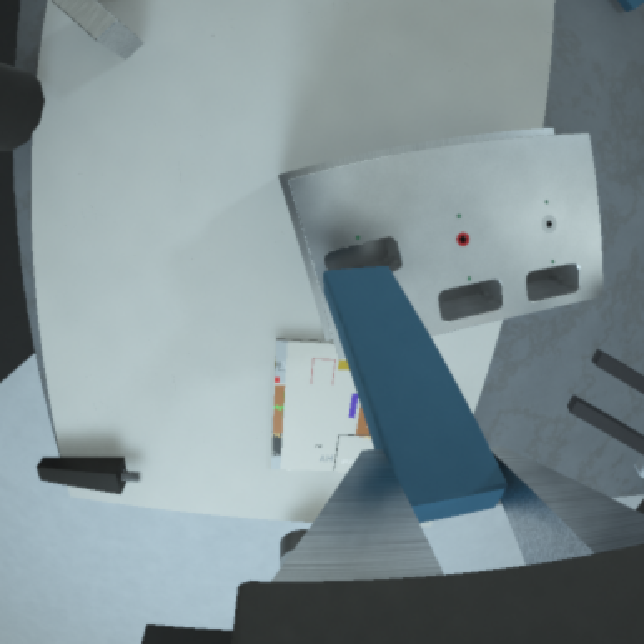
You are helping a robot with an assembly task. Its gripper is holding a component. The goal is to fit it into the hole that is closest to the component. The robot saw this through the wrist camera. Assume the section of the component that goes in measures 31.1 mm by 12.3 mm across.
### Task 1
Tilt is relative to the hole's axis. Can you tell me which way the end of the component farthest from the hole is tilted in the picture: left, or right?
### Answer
Right
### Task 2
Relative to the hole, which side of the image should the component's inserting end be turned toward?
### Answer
Right
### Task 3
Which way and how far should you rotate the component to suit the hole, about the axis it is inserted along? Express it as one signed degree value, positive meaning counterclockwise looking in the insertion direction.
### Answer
+12°
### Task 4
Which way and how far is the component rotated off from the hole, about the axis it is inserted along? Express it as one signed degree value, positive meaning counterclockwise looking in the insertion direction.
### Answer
-12°
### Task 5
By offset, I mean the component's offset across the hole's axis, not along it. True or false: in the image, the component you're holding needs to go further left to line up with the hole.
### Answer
False
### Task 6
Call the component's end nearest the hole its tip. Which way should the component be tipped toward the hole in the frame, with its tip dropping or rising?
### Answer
dropping
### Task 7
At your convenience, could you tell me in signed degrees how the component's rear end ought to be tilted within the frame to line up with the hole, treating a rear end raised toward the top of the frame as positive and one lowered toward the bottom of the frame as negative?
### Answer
+16°
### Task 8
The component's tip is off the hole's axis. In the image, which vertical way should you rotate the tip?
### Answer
Down
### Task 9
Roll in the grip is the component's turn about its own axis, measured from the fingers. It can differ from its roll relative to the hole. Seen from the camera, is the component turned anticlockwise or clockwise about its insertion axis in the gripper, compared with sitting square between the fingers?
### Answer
Anticlockwise
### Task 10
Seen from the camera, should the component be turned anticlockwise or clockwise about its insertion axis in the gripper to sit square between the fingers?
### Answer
Clockwise
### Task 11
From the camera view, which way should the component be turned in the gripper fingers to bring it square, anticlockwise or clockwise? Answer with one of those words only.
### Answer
clockwise
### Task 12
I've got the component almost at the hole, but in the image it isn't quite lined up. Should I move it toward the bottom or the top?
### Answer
top
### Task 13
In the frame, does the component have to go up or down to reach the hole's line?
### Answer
It has to go up in the frame.
